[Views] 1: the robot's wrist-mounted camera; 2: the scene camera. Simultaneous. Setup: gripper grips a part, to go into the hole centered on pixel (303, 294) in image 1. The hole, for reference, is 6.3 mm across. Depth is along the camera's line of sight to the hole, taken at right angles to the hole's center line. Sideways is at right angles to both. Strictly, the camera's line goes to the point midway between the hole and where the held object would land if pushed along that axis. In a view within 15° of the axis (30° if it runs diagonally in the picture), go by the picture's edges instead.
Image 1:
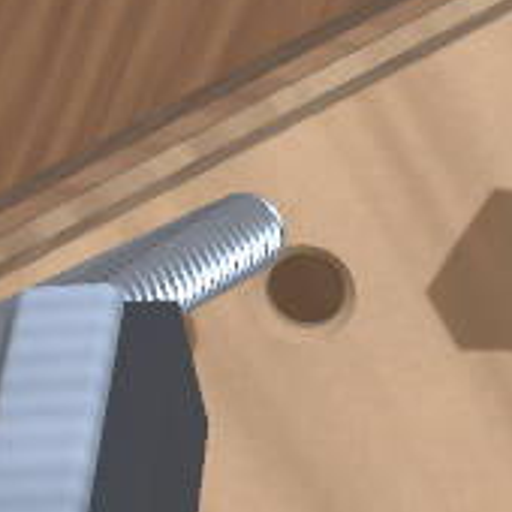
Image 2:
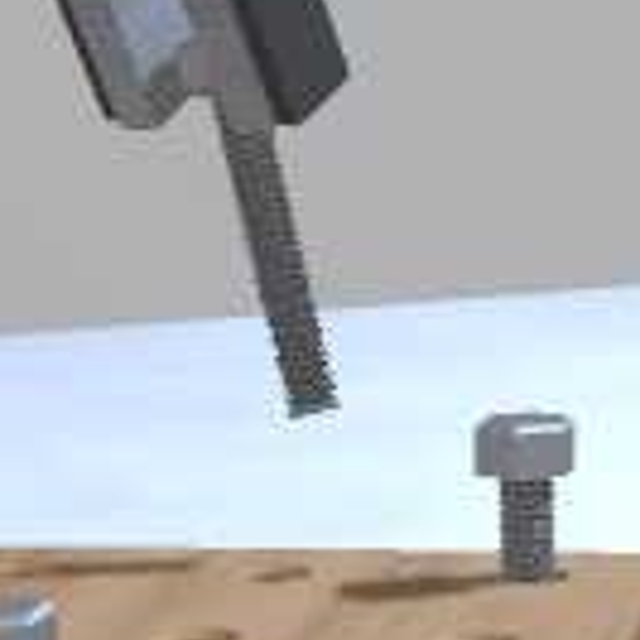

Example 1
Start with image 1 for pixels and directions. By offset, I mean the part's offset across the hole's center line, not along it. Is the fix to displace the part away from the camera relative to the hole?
Yes
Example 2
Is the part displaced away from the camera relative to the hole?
No
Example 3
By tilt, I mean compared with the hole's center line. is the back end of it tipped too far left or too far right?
left
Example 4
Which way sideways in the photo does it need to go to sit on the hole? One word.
right
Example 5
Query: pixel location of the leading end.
(249,231)
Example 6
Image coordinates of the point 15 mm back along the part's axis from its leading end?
(145,284)
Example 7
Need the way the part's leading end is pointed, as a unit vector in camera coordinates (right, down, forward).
[0.25, -0.23, 0.94]
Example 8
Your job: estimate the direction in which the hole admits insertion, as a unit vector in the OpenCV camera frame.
[-0.06, -0.27, 0.96]
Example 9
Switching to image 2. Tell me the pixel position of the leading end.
(315,412)
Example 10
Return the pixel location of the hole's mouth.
(272,572)
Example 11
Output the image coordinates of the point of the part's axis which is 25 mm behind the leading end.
(257,181)
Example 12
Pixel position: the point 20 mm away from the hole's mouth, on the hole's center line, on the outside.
(265,379)
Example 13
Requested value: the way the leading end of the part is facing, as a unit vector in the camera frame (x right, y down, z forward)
[0.25, 0.96, -0.10]
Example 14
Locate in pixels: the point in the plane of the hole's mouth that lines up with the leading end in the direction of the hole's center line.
(319,554)
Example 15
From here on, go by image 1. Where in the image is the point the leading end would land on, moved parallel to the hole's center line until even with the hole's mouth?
(275,180)
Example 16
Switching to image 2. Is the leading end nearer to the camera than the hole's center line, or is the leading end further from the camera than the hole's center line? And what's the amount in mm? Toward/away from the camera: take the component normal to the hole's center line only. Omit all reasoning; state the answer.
further, 8.2 mm
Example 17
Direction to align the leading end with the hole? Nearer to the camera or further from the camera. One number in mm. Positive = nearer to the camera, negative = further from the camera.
8.2
